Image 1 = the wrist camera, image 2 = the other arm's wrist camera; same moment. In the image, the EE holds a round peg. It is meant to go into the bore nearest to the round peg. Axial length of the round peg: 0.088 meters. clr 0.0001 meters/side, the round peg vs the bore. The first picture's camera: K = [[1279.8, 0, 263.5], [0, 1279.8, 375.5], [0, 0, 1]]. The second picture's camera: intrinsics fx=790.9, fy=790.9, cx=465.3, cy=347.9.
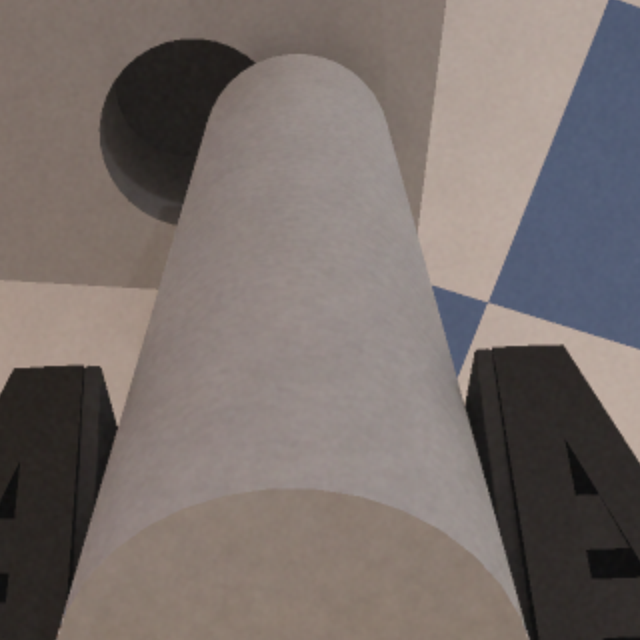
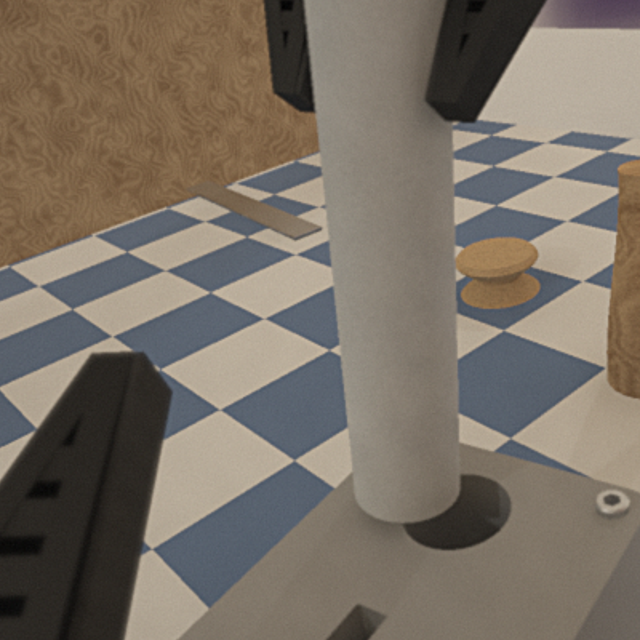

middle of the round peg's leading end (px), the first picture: (296, 147)
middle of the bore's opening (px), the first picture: (193, 135)
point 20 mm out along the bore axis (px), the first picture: (198, 170)
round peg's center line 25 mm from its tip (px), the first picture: (296, 220)
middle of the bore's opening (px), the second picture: (456, 510)
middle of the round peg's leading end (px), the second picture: (407, 487)
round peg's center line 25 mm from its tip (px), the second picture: (400, 365)
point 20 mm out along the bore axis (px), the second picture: (438, 415)
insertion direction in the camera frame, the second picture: [0.14, 0.86, 0.50]
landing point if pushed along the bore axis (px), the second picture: (408, 492)
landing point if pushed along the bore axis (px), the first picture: (295, 145)
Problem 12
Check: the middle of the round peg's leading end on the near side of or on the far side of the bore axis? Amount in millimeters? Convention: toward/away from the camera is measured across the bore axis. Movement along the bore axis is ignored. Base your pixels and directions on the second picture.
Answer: 7 mm to the far side
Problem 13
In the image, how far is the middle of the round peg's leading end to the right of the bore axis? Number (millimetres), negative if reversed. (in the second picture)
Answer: -8
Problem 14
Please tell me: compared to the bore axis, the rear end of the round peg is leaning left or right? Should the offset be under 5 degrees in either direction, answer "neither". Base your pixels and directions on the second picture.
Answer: right
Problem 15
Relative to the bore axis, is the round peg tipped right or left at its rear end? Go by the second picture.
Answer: right
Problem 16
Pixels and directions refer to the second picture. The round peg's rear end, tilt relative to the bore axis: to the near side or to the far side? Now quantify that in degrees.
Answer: 0 degrees
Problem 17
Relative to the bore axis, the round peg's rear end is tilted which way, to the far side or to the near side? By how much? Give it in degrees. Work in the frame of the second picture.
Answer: 0 degrees
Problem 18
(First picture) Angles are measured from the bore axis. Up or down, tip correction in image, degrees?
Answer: Down 4°
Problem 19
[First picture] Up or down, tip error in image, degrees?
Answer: Up 4°
